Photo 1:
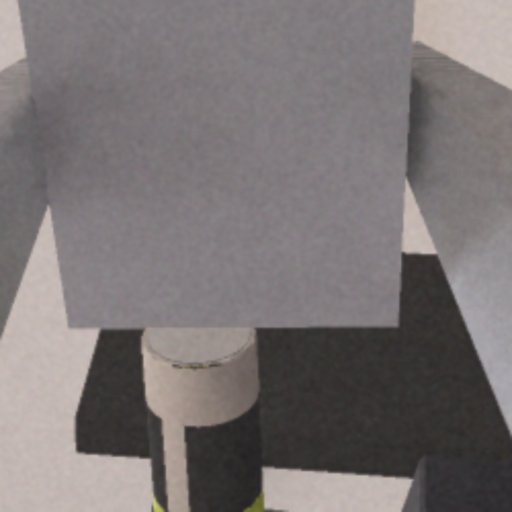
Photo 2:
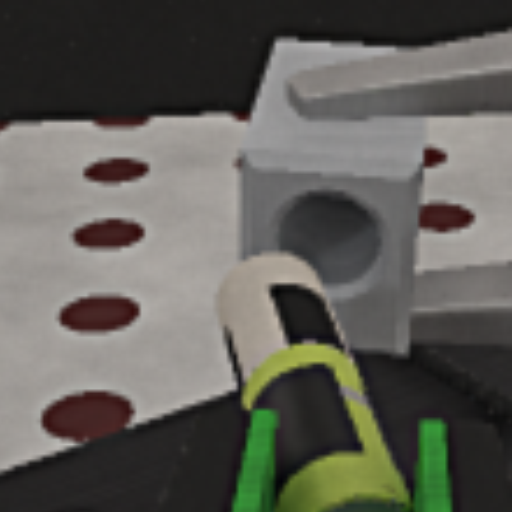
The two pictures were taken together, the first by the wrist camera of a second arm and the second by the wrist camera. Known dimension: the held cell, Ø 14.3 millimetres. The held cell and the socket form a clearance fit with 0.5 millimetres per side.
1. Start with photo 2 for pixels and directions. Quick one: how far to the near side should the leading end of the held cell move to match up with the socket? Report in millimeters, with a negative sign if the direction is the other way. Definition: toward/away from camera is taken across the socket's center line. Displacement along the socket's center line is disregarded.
-2
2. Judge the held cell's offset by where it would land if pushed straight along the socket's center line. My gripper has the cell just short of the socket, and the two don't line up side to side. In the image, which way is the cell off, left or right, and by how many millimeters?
Left, 7 mm
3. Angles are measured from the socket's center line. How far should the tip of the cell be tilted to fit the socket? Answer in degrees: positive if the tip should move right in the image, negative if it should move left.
+17°
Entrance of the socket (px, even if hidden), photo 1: [211, 248]
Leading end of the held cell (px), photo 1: [199, 332]
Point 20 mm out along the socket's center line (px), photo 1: [218, 369]
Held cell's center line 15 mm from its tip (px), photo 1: [205, 437]
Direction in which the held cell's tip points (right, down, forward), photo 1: [-0.04, -0.97, -0.25]
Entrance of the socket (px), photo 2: [328, 246]
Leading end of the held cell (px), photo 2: [269, 298]
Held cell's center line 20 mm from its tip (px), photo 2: [298, 383]
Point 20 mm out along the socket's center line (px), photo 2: [316, 315]
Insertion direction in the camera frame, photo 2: [0.05, -0.50, 0.87]
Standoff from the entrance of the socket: 21 mm
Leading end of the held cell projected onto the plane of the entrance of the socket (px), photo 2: [285, 226]
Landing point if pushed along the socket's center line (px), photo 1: [189, 207]
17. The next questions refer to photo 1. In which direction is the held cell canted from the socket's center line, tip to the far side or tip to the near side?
Far side
